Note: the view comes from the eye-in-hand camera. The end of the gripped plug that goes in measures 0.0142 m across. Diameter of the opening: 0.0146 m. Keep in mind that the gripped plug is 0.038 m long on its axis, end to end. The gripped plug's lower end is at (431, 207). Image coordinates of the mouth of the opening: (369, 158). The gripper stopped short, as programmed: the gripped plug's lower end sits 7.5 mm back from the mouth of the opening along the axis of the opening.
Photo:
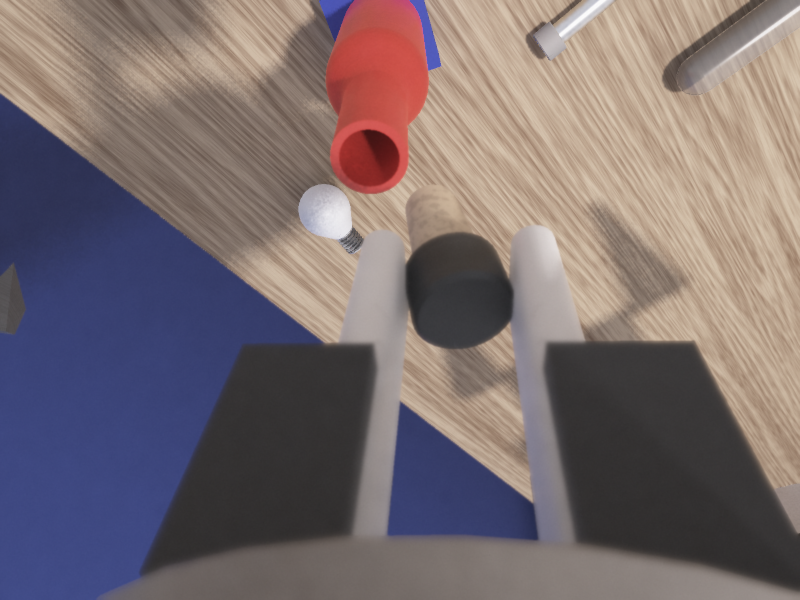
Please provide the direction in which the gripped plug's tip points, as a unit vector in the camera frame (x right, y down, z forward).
[-0.13, -0.66, 0.74]
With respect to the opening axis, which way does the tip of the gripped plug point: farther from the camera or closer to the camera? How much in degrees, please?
2.4° closer
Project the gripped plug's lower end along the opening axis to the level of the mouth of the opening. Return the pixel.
(429, 192)
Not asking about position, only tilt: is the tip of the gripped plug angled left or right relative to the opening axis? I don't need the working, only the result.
Left
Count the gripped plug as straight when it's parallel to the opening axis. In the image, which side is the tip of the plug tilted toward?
Left
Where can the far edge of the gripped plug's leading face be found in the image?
(430, 229)
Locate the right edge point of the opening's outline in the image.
(400, 158)
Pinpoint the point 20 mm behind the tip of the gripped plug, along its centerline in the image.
(447, 258)
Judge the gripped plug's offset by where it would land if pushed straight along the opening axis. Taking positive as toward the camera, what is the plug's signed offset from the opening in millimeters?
-9 mm
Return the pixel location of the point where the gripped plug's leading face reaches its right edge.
(456, 206)
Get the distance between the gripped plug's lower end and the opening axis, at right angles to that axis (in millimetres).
17
